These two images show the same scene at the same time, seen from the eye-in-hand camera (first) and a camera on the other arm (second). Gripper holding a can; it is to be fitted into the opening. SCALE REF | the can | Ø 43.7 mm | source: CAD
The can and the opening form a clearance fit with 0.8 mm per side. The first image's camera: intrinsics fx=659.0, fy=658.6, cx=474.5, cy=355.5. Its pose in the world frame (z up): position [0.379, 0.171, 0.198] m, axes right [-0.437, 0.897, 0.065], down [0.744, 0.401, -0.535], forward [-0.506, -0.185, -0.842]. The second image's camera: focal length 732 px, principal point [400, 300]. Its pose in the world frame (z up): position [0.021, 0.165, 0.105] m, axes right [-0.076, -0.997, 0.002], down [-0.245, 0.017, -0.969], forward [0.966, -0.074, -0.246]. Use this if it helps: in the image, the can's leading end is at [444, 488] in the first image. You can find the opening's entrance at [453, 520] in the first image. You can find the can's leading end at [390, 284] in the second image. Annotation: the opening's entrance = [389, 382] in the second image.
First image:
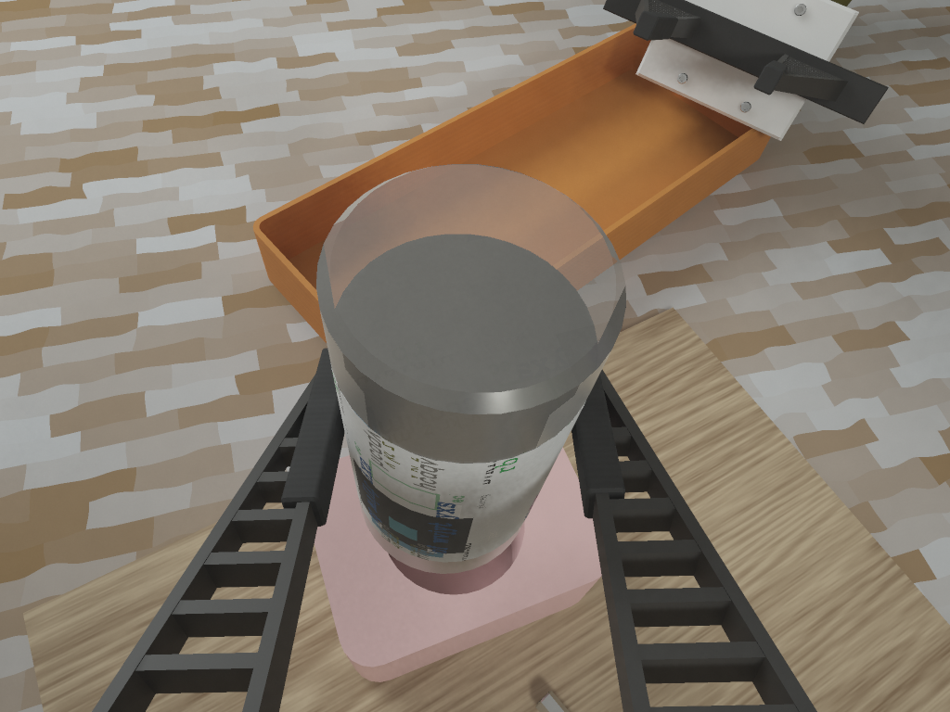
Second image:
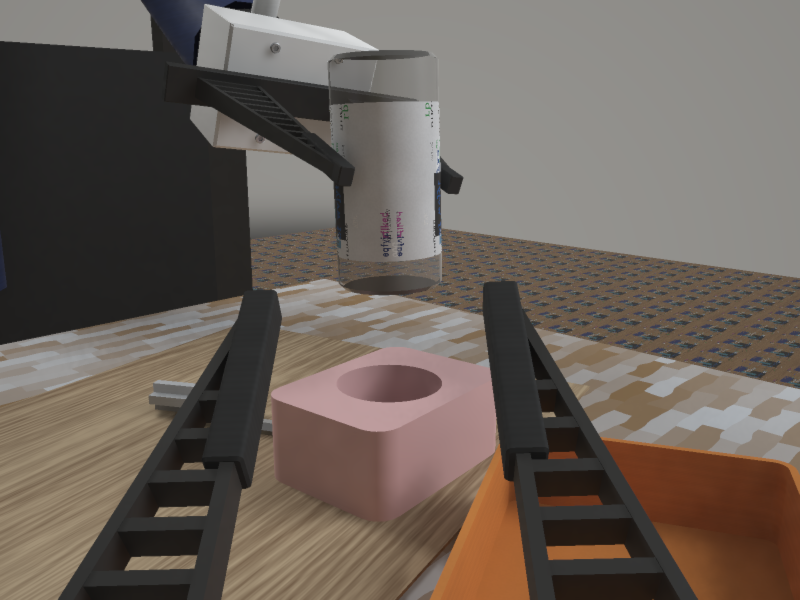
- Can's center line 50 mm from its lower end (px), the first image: [456, 402]
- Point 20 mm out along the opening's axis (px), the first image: [456, 498]
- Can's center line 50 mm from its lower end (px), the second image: [386, 164]
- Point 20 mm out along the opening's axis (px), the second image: [389, 337]
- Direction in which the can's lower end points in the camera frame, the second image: [0.03, 0.97, 0.23]
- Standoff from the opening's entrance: 41 mm
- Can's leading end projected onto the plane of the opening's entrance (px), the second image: [390, 376]
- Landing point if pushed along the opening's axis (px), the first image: [441, 537]
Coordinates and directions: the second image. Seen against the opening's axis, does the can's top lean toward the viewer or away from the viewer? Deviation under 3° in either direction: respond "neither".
neither
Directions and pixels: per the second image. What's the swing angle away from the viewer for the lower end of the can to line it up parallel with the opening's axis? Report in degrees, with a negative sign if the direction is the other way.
1
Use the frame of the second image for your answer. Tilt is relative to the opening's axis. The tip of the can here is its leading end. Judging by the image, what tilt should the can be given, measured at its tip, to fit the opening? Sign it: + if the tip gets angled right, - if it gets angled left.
-2°
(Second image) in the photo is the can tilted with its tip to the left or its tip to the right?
right
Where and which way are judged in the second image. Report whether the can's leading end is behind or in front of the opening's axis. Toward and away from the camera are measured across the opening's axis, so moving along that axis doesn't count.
Behind
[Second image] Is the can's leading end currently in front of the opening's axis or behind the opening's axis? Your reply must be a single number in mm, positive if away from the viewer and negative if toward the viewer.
7
